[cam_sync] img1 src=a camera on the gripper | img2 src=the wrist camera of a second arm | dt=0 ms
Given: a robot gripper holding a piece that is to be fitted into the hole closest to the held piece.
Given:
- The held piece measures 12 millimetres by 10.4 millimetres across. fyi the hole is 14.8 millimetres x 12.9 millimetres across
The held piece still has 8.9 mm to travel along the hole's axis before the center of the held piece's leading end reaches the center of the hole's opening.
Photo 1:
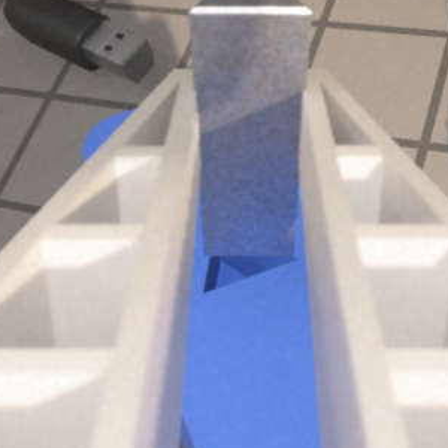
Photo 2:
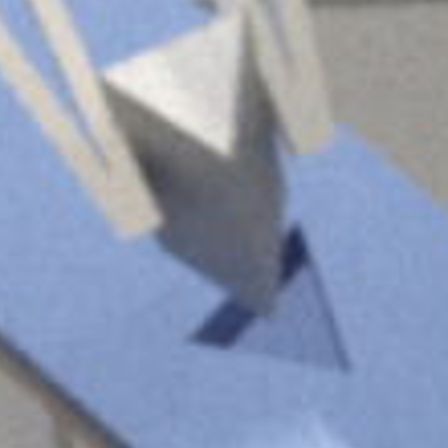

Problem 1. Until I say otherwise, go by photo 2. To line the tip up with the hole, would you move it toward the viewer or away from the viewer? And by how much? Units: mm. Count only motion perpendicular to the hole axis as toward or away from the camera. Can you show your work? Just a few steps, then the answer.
Photo 2: tip at (240, 254), hole at (278, 311)
Photo 1: tip at (248, 236), hole at (239, 253)
Let g be the gap along the axis, d the offset away from photo 2's camera, and s the offset to the right in photo 2
s ≈ -1.9 mm
In photo 2 it looks 5.4 mm out along the axis: 0.28 g + 0.96 d + 0.01 s = 5.4
In photo 1 it looks 2.3 mm out along the axis: 0.57 g - 0.81 d + 0.17 s = 2.3
Solving: g = 8.9 mm, d = 3.0 mm
So: toward, 3.0 mm
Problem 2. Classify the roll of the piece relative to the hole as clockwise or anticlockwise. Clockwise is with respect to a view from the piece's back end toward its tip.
clockwise
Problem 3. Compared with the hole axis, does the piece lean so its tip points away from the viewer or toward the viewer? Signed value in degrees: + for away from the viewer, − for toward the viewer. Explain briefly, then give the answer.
Tip at (240, 254)
30 mm back along its center line: (207, 138)
If it were straight, that would be at (208, 138)
The difference has a component of 0.4 px away from the viewer
At about 12.67 px/mm, that's 0.4 / 12.67 = 0.0 mm
Its back end leans asin(0.0 / 30) = 0° that way
So: 0
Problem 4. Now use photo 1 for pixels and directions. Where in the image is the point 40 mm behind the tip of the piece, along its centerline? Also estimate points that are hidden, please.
(250, 7)
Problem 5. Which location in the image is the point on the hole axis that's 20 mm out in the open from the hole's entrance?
(238, 165)
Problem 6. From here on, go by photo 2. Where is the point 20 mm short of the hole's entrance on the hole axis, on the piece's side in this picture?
(261, 243)
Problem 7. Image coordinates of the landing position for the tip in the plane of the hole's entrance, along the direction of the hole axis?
(248, 284)
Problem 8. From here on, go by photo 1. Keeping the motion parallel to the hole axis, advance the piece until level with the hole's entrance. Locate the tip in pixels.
(248, 272)
